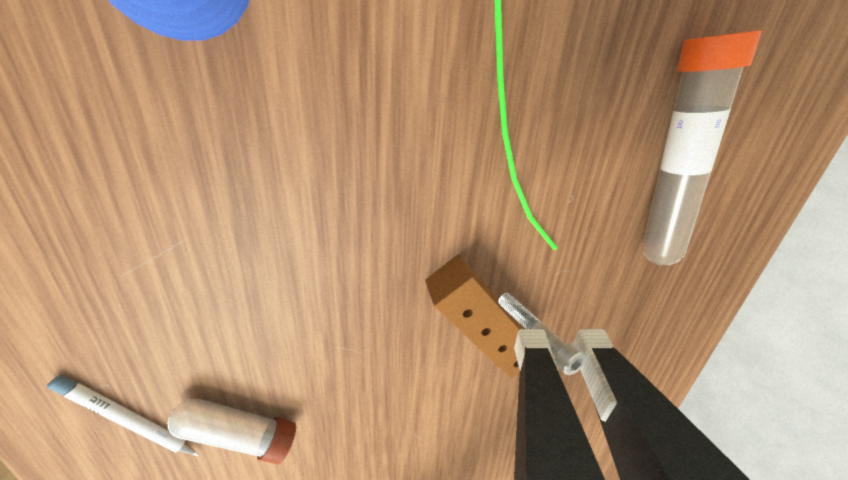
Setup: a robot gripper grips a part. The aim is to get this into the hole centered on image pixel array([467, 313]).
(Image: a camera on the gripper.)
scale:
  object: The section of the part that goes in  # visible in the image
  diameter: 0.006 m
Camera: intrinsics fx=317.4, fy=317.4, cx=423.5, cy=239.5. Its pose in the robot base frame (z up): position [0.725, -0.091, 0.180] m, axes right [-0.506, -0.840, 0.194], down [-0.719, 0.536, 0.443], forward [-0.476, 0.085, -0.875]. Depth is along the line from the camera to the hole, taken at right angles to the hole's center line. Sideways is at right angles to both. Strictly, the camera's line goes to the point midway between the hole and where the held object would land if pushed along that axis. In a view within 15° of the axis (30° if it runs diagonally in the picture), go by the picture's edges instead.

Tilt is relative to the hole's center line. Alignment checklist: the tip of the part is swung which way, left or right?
left

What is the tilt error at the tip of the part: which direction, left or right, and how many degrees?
Left, 11°

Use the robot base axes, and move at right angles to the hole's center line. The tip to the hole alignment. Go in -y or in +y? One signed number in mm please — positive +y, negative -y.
21.0

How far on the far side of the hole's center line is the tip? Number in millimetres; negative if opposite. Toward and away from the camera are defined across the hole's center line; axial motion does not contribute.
-36.0

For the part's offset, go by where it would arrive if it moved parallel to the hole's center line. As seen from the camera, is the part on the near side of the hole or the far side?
near

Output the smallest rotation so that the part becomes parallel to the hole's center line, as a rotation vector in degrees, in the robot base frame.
[-11, 6, 0]

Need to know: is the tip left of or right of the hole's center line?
right

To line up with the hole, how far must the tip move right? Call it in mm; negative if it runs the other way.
-18.9

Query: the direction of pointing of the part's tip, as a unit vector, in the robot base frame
[0.11, 0.19, -0.98]

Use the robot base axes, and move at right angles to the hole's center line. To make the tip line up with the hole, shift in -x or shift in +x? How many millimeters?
-x, 34.8 mm

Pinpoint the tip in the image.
[504, 298]

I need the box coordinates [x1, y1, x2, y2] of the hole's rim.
[462, 309, 472, 317]

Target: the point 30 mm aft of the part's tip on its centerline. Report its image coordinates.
[558, 348]

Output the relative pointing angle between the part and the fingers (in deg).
27°

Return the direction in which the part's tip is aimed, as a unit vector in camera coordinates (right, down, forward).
[-0.41, -0.41, 0.82]

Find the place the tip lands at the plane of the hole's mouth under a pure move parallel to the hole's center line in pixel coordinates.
[472, 252]
